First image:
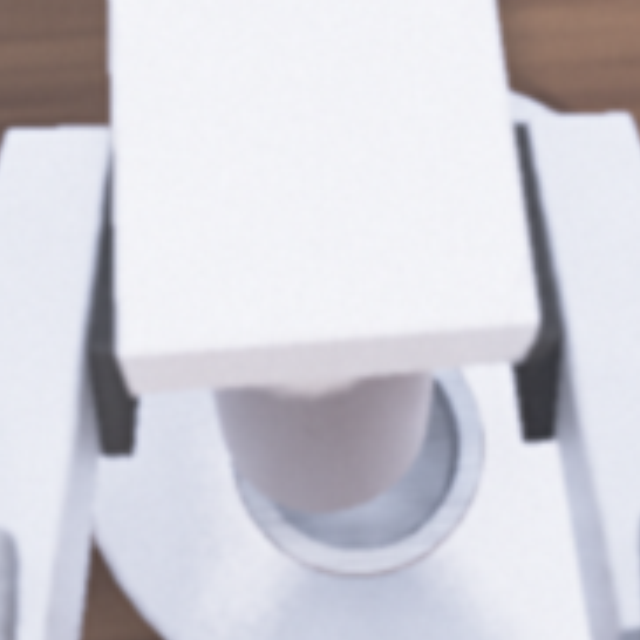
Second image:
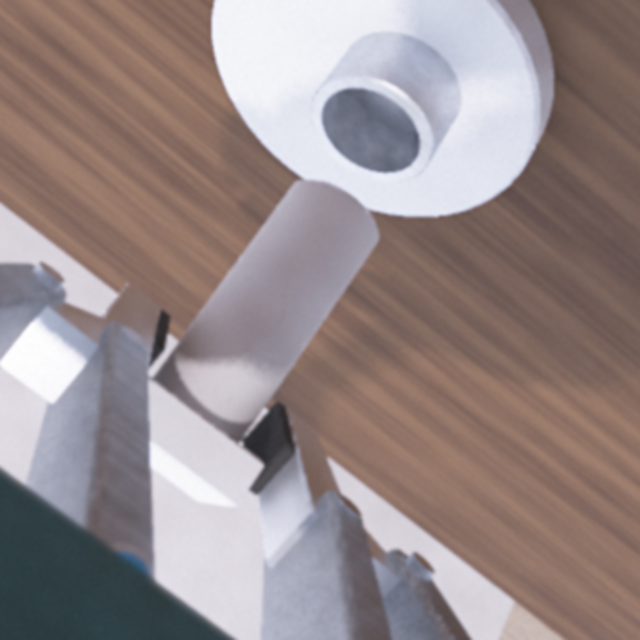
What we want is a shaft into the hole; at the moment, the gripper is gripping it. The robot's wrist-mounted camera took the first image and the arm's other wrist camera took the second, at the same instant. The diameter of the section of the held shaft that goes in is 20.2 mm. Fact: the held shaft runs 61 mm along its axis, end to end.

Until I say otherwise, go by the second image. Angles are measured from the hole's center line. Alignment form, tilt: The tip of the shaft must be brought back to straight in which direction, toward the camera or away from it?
The tip must be brought back 12° away from the camera.
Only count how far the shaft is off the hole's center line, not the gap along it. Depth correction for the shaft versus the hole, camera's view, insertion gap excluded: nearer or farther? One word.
nearer
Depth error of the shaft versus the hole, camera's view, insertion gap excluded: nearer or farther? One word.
farther
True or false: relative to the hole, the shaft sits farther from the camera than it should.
True
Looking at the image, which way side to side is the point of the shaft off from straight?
Right
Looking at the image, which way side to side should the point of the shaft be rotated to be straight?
Left
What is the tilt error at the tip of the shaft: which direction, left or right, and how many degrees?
Right, 2°
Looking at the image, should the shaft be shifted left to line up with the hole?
Yes
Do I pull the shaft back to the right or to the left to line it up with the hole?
left
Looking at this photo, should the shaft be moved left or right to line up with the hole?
It should be moved left.
